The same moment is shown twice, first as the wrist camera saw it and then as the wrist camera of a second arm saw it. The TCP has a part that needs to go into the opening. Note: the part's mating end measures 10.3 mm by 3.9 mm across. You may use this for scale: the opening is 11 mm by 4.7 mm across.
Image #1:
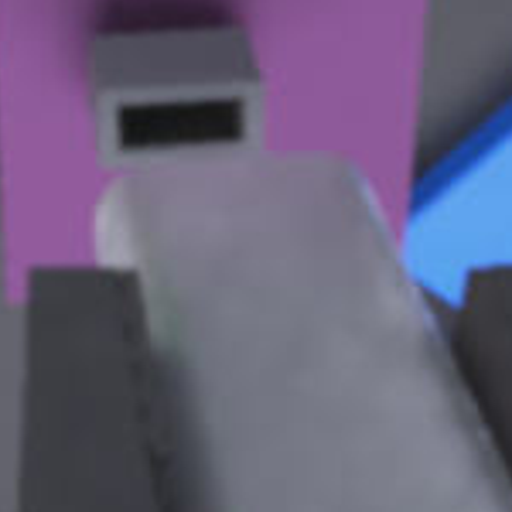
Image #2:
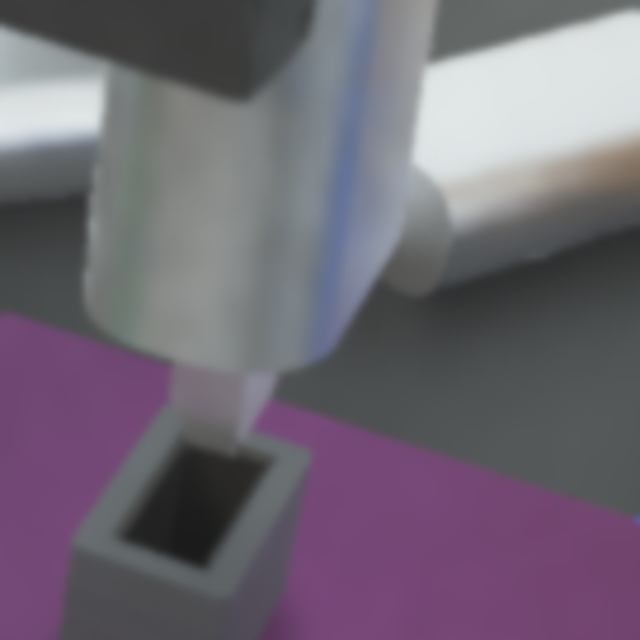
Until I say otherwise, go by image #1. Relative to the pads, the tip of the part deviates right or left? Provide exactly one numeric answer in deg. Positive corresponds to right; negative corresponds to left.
-1
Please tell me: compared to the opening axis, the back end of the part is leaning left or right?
right
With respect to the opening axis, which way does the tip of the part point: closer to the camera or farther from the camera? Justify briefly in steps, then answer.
If it were straight, the part would be seen about 38° from end-on
It's seen about 35° from end-on
Its back end leans 38 - 35 = 3° closer to the camera, so its tip points farther from the camera
Final answer: farther
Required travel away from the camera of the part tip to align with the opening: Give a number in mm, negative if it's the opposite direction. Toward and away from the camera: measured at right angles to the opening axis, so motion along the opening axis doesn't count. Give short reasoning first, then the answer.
Image #1: tip at (209, 156), opening at (181, 126)
Image #2: tip at (228, 419), opening at (195, 495)
Let g be the gap along the axis, d the offset away from image #1's camera, and s the offset to the right in image #1
s ≈ 1.8 mm
In image #1 it looks 3.2 mm out along the axis: 0.59 g + 0.81 d - 0.01 s = 3.2
In image #2 it looks 4.4 mm out along the axis: 0.81 g - 0.01 d + 0.59 s = 4.4
Solving: g = 4.1 mm, d = 1.0 mm
Final answer: -1.0
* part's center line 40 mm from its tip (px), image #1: (320, 482)
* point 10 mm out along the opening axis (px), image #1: (198, 193)
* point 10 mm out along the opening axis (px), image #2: (221, 343)
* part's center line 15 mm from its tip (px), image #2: (258, 174)
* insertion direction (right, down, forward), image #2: [-0.07, 0.88, 0.47]
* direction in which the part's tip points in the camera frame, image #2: [-0.03, 0.90, 0.43]
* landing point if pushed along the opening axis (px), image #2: (218, 480)
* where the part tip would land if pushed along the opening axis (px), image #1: (202, 130)
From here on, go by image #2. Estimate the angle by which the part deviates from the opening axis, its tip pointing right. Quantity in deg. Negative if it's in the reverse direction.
3
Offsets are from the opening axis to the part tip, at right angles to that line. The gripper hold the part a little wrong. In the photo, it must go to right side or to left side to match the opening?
Left side
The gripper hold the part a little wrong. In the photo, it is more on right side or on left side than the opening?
Right side
